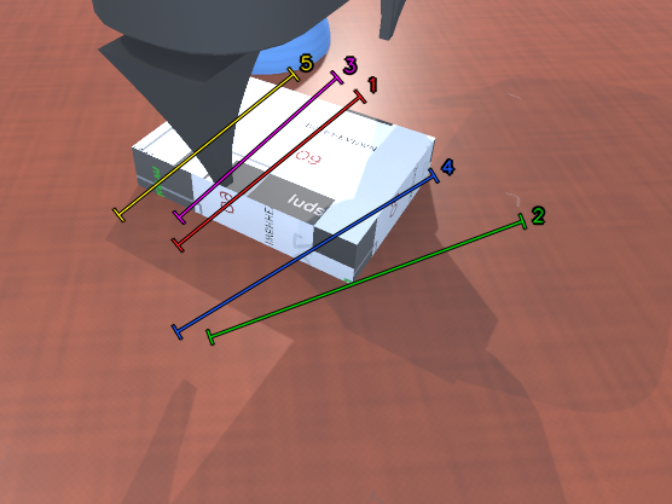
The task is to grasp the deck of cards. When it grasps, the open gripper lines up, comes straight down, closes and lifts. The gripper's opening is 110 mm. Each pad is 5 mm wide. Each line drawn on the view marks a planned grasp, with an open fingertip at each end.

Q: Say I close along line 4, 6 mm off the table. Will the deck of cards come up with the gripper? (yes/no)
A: no
